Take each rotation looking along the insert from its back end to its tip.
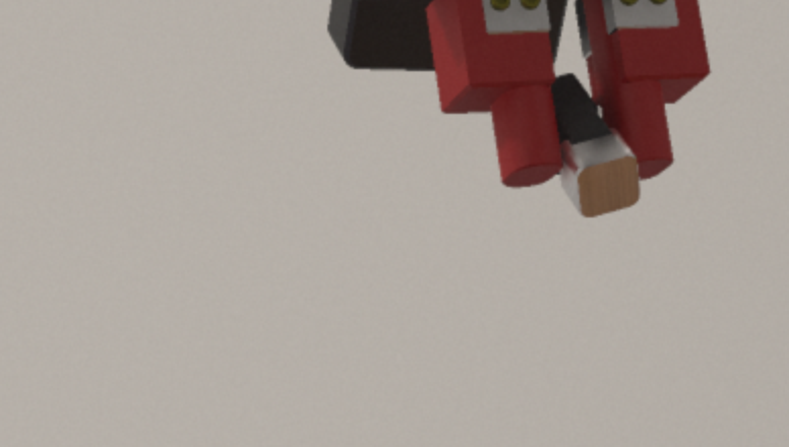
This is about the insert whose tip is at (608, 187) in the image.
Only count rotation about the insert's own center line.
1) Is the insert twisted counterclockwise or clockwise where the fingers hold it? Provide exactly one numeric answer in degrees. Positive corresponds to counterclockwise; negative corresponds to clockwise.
-15
